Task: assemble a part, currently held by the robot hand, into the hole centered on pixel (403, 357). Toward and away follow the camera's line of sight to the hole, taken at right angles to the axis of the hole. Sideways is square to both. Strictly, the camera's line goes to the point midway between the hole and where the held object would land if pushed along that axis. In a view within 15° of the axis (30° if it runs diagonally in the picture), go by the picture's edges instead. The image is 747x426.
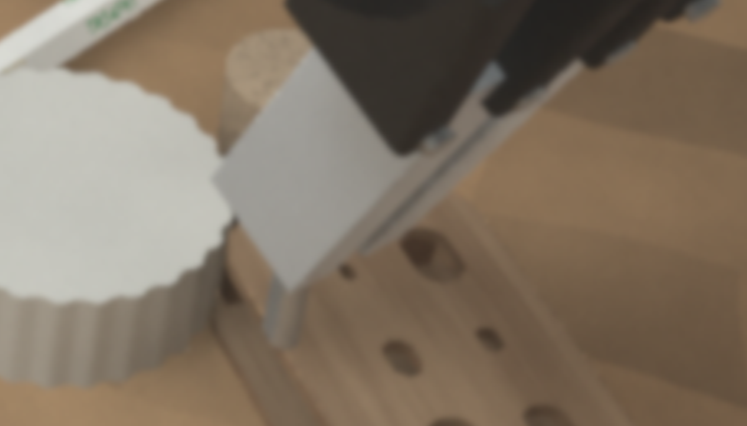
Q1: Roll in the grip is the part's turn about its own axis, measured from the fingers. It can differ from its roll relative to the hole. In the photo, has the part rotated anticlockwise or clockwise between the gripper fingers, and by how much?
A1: It has rotated 20° clockwise between the fingers.
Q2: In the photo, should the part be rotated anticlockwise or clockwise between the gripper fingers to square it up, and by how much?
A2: It should be rotated 20° anticlockwise between the fingers.
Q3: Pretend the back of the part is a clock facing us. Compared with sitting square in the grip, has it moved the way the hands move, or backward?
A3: It has moved the way the hands move, 20°.
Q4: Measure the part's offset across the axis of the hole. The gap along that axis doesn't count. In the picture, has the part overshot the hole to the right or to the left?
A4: It has overshot to the left.
